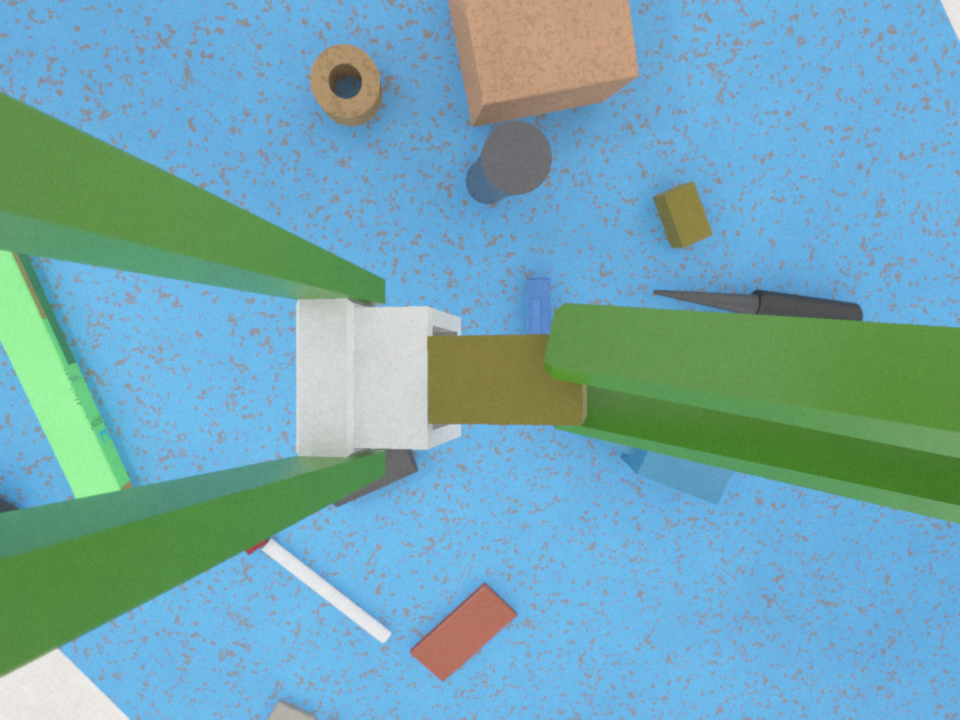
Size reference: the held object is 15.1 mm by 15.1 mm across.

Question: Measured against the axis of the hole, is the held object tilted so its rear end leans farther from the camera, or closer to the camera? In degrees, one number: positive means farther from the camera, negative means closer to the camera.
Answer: -0.1
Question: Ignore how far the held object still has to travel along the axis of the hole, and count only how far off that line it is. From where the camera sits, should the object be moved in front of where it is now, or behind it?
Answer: behind
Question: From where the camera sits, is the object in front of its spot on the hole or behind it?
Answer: in front
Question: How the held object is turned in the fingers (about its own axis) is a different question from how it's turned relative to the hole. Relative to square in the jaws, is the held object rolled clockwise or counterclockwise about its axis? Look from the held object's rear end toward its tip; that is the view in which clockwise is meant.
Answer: Counterclockwise
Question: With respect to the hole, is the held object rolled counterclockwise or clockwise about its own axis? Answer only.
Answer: Counterclockwise
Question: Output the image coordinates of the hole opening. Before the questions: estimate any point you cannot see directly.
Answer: (445, 377)
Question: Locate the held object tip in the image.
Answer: (439, 378)
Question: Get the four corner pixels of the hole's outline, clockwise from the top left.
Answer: (432, 325), (457, 331), (457, 422), (432, 430)
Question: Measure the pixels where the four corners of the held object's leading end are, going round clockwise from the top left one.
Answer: (426, 335), (448, 337), (450, 415), (428, 424)
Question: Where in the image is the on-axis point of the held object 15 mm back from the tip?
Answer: (520, 377)
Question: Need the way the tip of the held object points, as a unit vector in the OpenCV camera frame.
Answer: [-0.98, 0.01, 0.20]
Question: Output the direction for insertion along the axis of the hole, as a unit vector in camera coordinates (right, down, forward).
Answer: [-0.98, 0.00, 0.20]
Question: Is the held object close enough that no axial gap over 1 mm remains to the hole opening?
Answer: Yes
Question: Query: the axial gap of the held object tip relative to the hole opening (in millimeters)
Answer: 0.2 mm
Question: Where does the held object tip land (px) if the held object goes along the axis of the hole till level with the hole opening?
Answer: (438, 378)
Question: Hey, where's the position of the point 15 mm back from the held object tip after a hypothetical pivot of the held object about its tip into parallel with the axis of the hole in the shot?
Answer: (520, 378)
